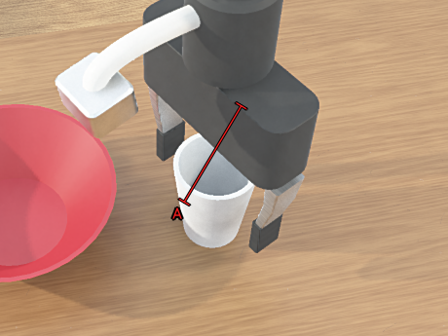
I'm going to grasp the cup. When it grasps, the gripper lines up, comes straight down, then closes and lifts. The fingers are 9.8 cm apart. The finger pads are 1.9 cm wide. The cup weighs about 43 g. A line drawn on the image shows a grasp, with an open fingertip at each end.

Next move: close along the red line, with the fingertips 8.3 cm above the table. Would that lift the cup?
No.
